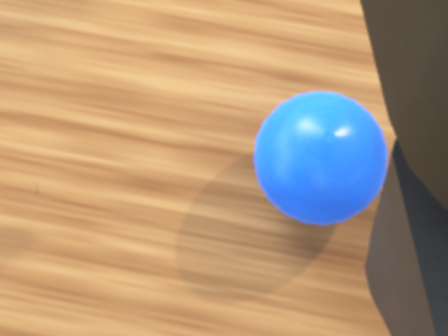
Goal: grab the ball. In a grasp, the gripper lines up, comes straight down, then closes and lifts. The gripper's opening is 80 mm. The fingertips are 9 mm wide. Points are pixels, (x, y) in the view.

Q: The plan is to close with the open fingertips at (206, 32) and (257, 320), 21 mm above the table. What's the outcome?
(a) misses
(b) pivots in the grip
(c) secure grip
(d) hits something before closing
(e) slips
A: a
